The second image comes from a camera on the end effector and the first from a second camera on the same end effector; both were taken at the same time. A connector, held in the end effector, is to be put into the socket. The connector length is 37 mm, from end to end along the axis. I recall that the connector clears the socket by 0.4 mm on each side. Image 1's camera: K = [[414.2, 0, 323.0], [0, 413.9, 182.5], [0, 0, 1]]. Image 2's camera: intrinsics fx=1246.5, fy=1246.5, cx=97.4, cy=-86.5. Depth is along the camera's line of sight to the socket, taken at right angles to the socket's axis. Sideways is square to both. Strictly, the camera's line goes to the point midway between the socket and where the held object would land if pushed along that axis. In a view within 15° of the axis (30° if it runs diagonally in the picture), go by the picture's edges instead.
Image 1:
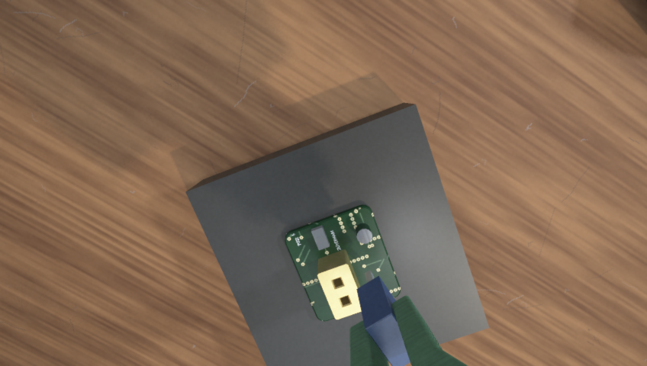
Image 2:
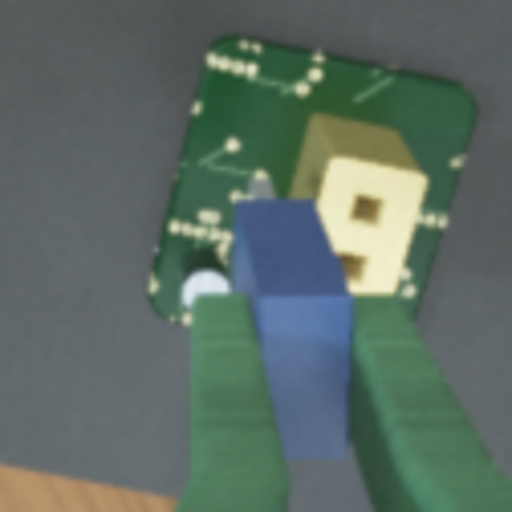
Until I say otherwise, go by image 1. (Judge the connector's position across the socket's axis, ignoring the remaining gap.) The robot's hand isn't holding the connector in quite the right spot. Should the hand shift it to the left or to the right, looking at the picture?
It should shift it to the left.
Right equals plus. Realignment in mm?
-13 mm
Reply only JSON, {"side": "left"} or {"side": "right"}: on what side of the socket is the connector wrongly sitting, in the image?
{"side": "right"}
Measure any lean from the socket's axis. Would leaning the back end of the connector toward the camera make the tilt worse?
No
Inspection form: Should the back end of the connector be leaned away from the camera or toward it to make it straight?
The back end should be leaned 2° toward the camera.
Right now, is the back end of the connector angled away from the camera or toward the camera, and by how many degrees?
Away from the camera, 2 degrees
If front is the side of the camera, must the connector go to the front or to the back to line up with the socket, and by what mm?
To the back, 2 mm.
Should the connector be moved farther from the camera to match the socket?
Yes
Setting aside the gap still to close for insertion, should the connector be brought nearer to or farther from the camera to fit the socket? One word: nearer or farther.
farther
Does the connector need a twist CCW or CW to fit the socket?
It needs a 12° twist CW.
